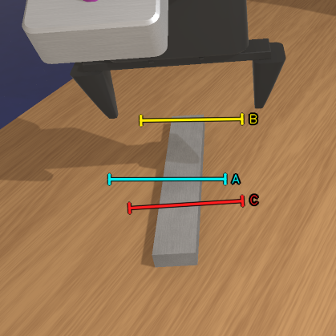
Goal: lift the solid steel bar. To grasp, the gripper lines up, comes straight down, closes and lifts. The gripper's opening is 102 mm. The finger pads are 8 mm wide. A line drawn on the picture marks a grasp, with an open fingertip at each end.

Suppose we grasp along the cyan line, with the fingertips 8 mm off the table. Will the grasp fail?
No
